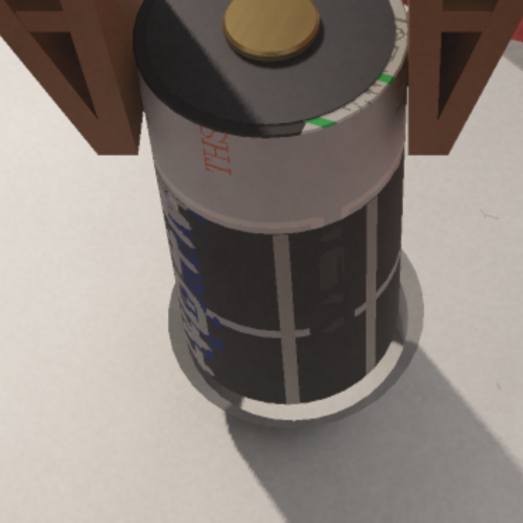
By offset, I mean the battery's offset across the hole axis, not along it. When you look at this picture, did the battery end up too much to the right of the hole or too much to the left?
left
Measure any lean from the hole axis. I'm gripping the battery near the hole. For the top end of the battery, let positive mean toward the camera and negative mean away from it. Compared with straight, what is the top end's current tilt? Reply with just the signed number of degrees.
-2
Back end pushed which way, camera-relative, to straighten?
Toward the camera.
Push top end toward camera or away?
toward
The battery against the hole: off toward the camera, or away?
toward the camera
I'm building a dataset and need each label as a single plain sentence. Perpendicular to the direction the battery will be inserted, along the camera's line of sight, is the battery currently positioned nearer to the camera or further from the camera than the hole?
It is positioned nearer to the camera.
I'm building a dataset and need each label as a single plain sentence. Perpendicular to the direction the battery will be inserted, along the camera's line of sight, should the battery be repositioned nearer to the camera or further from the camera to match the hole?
It should be repositioned further from the camera.
